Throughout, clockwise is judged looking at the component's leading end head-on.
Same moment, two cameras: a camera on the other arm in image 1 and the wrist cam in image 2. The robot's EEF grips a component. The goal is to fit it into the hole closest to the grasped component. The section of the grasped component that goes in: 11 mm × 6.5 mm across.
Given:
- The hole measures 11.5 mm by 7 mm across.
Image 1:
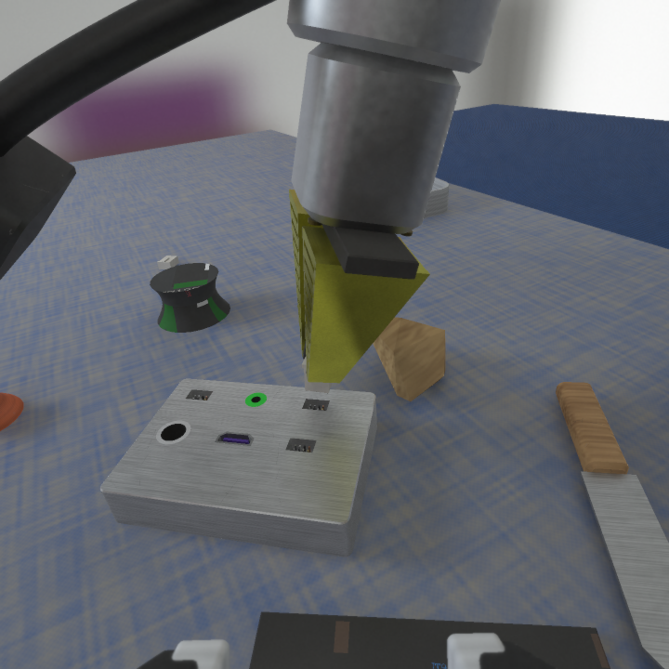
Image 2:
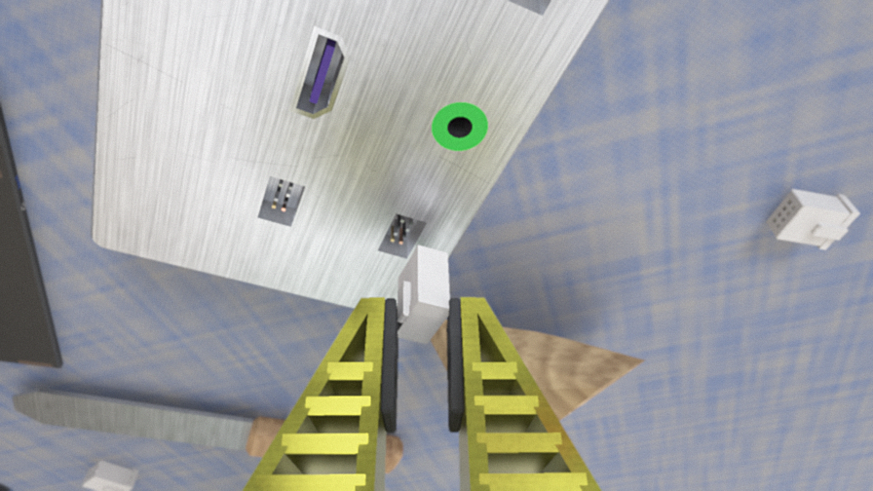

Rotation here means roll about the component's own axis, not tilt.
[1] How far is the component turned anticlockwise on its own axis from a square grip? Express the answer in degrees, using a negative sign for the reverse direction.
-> 23
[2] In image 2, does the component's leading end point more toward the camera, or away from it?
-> Away
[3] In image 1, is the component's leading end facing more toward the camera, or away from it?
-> Away
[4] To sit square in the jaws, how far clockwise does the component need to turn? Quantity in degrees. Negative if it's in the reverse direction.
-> 23
